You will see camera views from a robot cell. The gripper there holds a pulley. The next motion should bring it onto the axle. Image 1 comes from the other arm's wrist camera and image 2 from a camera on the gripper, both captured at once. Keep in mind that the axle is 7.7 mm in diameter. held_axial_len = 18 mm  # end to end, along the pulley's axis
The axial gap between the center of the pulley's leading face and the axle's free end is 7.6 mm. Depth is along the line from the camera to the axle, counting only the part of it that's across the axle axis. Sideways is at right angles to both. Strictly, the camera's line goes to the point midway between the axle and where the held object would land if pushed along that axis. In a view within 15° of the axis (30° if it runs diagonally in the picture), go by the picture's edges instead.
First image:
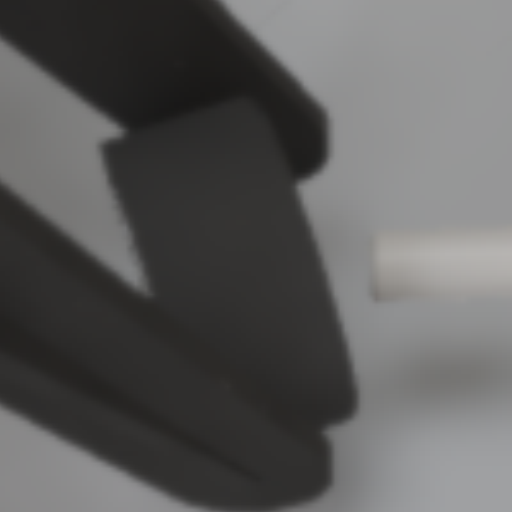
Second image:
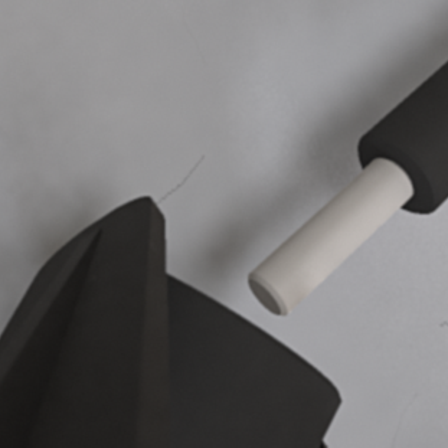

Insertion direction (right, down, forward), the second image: [0.74, -0.57, 0.37]
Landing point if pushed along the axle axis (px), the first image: [371, 253]
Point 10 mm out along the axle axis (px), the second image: [212, 345]
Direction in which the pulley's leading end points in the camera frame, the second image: [0.52, -0.80, 0.30]
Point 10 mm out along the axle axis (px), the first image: [281, 270]
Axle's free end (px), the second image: [264, 297]
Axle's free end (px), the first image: [371, 266]
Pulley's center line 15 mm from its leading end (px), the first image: [174, 298]

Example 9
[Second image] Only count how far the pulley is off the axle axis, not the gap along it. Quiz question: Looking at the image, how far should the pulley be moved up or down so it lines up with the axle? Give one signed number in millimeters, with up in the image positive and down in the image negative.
-1.6 mm

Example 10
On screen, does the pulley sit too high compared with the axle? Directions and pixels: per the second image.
Yes
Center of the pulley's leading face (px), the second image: [219, 323]
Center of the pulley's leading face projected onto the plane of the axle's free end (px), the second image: [257, 287]
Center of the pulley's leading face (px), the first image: [303, 256]
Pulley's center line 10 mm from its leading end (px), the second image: [181, 389]

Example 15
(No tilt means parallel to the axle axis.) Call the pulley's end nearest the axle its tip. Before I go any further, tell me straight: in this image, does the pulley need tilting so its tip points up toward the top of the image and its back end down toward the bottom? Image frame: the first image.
No

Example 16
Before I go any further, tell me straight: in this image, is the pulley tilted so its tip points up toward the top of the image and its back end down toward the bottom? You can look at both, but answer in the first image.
Yes
